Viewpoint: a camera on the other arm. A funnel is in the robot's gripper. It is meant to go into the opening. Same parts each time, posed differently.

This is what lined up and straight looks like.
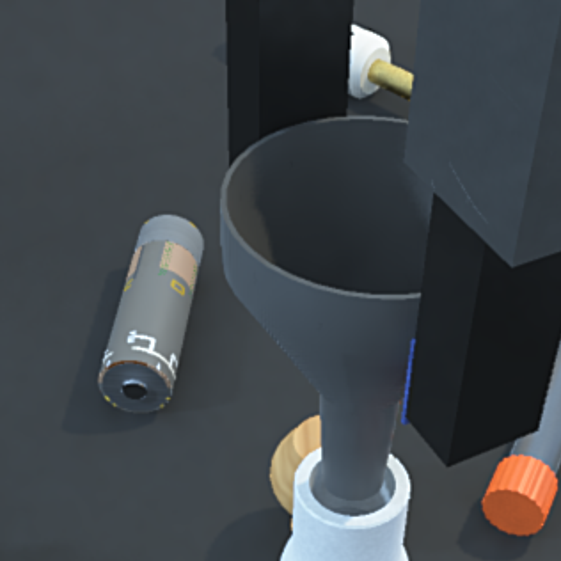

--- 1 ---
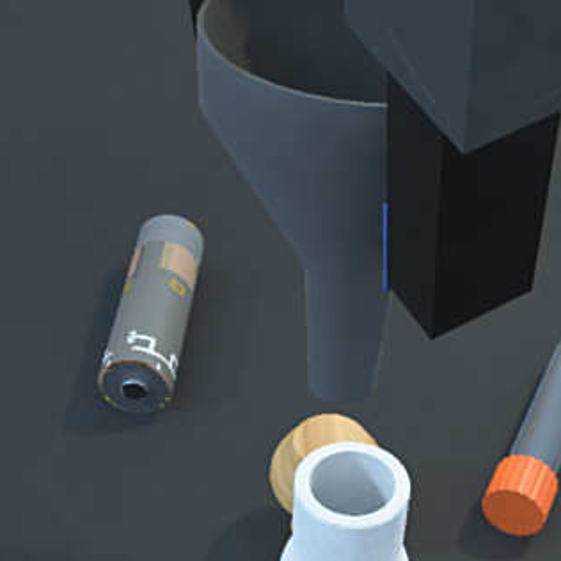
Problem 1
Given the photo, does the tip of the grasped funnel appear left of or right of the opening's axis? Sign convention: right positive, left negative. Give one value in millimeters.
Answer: -3.1
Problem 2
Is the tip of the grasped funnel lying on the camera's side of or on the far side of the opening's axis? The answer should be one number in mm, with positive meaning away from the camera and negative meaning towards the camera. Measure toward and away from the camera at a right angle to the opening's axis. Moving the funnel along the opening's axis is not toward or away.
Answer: -1.8
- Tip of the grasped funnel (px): [342, 382]
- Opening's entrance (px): [352, 482]
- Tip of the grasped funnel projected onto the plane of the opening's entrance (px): [334, 489]
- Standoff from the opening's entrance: 26.1 mm

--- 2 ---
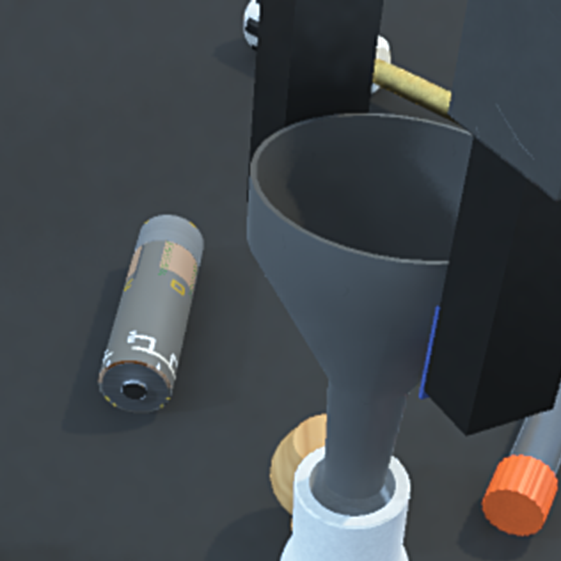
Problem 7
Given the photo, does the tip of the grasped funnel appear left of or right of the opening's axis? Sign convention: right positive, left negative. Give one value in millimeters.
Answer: 0.2
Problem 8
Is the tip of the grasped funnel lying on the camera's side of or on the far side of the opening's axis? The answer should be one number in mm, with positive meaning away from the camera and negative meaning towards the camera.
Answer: 0.5
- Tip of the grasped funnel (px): [354, 477]
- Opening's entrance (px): [352, 482]
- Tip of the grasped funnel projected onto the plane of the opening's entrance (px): [353, 480]
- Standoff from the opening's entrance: 0.8 mm

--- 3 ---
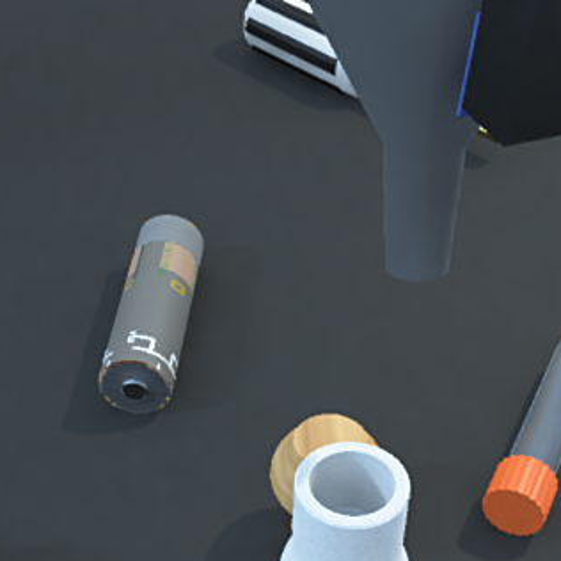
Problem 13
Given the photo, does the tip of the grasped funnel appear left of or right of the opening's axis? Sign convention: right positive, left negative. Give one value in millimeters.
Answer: 7.4
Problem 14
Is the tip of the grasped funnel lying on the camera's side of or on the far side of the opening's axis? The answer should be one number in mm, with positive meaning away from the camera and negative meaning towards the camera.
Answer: 25.5
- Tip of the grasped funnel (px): [416, 268]
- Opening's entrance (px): [352, 482]
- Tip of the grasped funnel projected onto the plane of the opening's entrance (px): [402, 388]
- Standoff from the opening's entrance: 29.4 mm

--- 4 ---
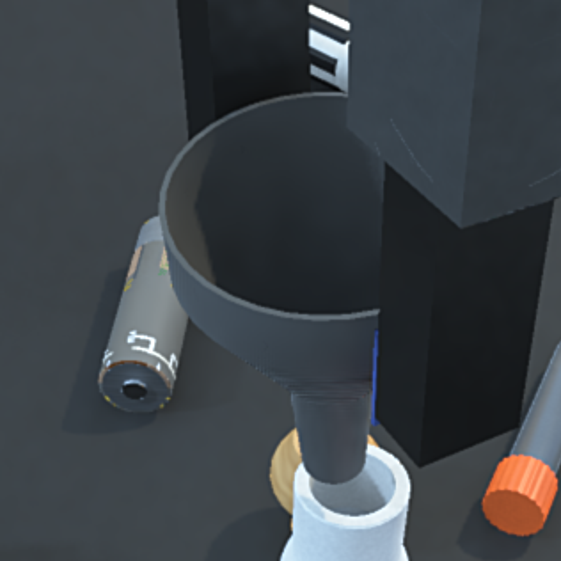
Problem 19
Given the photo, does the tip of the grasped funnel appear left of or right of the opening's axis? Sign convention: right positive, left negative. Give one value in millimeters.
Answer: -3.6
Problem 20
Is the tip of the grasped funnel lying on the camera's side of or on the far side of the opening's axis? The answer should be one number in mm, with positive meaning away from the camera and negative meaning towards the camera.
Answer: -2.2
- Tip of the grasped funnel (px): [333, 457]
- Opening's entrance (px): [352, 482]
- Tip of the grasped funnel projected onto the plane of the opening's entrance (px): [331, 490]
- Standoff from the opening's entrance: 8.5 mm

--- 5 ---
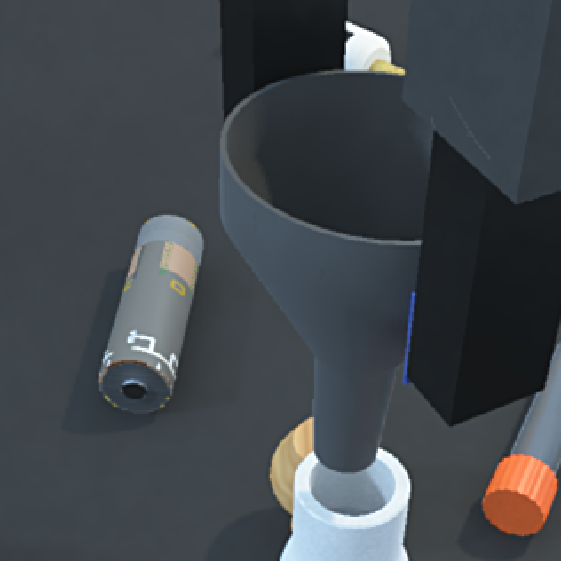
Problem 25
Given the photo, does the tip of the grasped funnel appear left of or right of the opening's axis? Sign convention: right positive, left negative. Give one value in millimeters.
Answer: -1.7
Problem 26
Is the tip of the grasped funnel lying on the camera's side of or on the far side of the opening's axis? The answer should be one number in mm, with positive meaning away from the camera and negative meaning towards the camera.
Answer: -1.2
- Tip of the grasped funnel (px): [345, 449]
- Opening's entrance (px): [352, 482]
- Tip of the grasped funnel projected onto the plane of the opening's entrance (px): [342, 486]
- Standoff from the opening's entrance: 9.6 mm

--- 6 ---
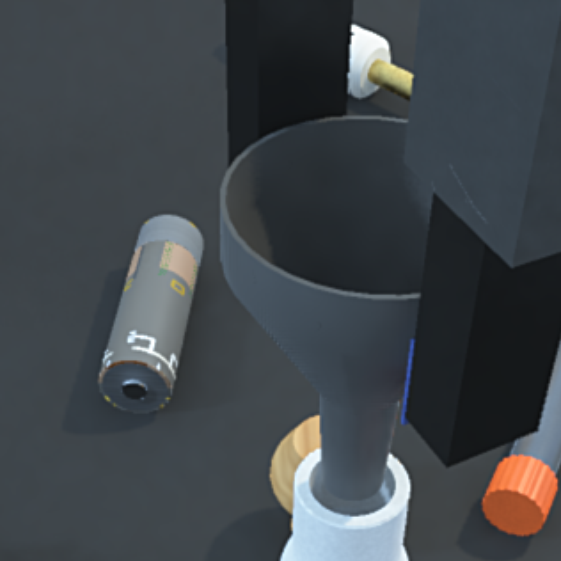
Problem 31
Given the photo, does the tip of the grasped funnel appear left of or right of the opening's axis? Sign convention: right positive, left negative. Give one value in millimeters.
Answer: -0.1
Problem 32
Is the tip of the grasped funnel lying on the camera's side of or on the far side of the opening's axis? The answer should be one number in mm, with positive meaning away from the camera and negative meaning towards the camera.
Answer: -0.1
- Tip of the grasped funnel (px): [352, 477]
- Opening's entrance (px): [352, 482]
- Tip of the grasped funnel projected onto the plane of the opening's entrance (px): [351, 483]
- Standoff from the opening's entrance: 1.6 mm

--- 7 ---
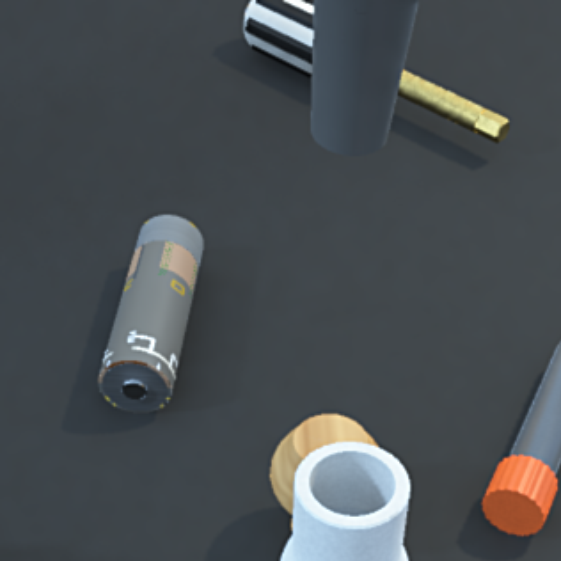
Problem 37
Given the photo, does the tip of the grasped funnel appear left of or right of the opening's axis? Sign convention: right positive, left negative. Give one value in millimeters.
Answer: -4.6
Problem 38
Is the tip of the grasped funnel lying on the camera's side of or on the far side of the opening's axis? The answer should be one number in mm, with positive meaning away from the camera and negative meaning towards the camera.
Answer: 8.1
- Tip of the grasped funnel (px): [349, 132]
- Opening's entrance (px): [352, 482]
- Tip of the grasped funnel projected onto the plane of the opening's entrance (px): [329, 448]
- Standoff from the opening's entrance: 66.0 mm
